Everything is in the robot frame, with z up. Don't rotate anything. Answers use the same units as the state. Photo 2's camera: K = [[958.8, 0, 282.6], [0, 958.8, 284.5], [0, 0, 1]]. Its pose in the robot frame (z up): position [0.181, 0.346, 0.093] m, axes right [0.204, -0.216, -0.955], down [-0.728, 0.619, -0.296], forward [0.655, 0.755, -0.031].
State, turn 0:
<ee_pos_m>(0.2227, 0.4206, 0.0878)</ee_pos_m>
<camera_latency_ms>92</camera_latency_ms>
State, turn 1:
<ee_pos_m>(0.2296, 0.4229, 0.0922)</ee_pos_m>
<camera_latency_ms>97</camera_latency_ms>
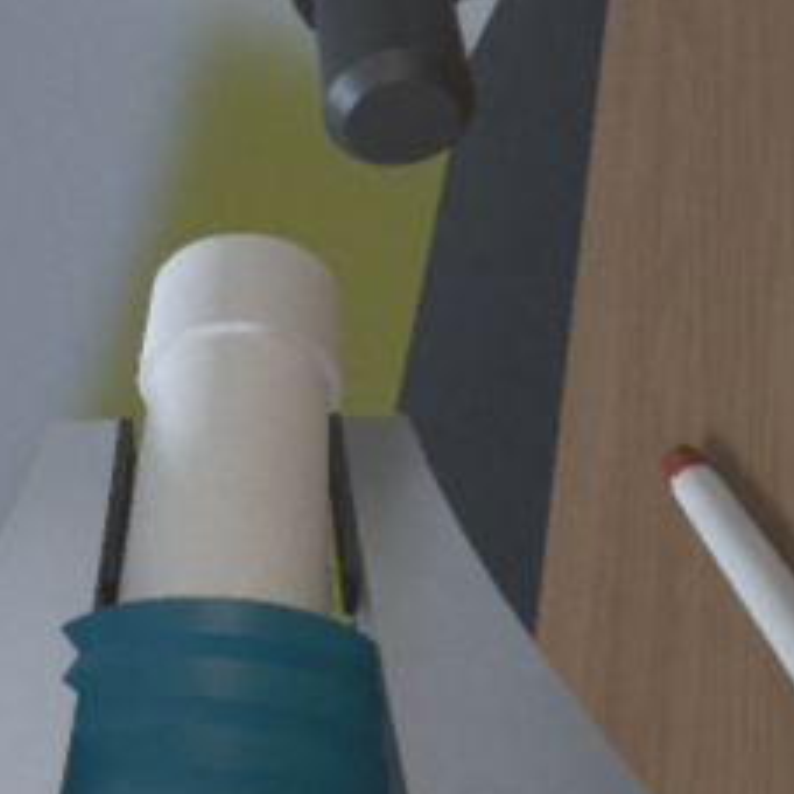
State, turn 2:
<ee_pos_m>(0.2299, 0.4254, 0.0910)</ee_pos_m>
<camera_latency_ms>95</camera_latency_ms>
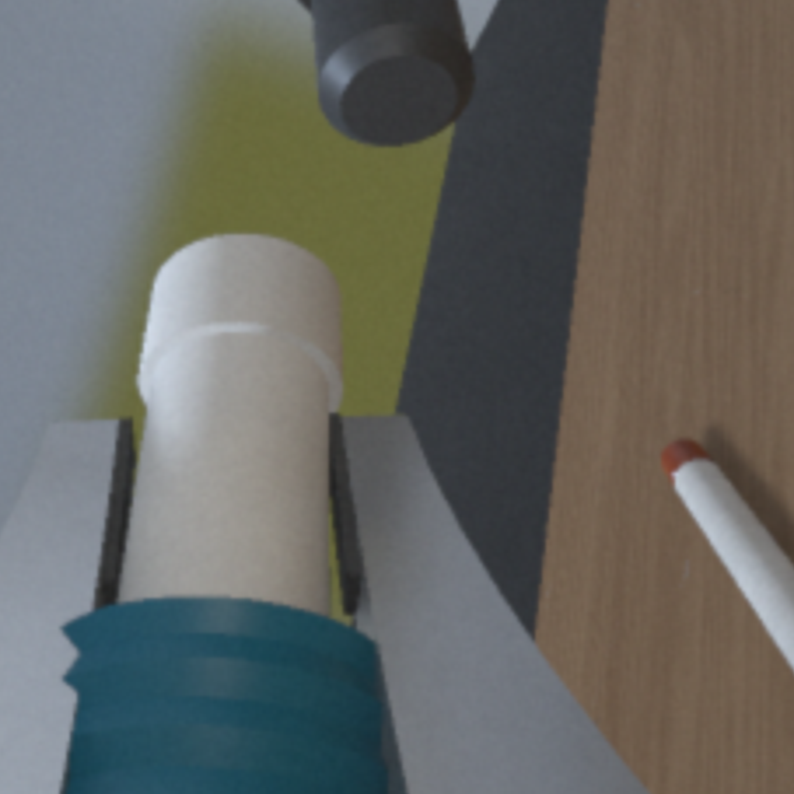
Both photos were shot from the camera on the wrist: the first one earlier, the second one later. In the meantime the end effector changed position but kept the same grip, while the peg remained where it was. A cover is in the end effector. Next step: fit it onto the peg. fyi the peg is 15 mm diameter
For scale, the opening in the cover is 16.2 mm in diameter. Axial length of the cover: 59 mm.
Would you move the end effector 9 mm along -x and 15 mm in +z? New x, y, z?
(0.2209, 0.4254, 0.1060)
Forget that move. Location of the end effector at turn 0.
(0.2227, 0.4206, 0.0878)
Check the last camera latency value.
95 ms
